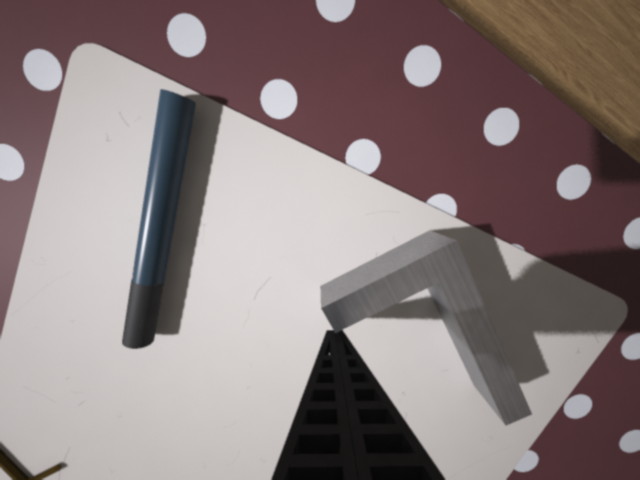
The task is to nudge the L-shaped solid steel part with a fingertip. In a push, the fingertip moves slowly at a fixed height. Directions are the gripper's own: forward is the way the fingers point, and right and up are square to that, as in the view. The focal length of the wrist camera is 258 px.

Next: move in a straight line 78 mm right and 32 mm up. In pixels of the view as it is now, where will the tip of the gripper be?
(482, 279)

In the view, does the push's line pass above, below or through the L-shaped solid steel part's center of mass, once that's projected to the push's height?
Above it

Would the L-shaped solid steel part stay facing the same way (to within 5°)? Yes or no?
No

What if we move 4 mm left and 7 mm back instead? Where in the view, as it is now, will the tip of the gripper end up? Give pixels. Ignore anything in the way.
(328, 342)

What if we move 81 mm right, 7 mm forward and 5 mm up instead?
(474, 319)

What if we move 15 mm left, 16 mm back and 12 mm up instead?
(307, 331)

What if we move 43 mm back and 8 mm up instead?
(342, 379)

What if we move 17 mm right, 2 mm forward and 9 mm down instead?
(364, 347)
